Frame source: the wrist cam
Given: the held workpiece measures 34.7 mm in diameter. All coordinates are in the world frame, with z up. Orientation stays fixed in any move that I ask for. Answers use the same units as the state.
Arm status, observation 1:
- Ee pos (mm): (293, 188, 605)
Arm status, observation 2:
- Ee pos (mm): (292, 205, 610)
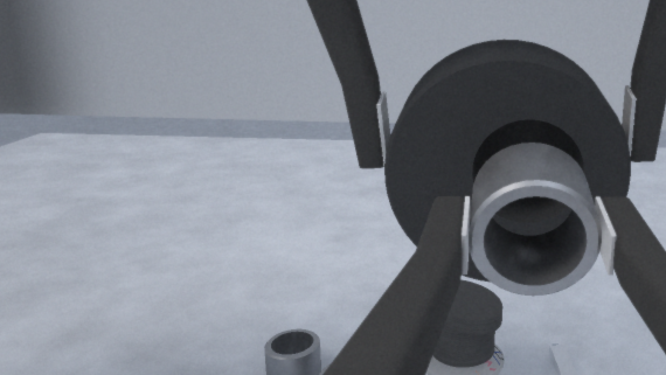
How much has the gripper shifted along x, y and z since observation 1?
(-1, 17, 5)
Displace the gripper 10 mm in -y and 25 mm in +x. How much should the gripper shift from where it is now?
(25, -10, 0)
